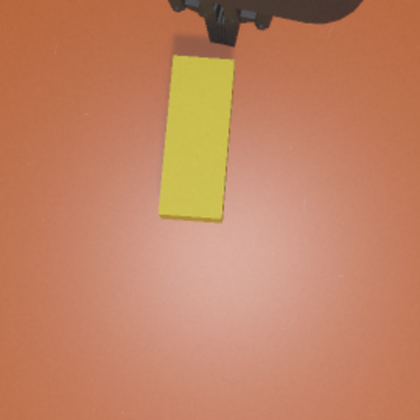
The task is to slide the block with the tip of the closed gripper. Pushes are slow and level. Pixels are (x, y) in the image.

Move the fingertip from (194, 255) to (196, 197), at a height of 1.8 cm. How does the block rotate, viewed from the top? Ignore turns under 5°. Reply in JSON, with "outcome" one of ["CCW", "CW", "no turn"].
{"outcome": "no turn"}
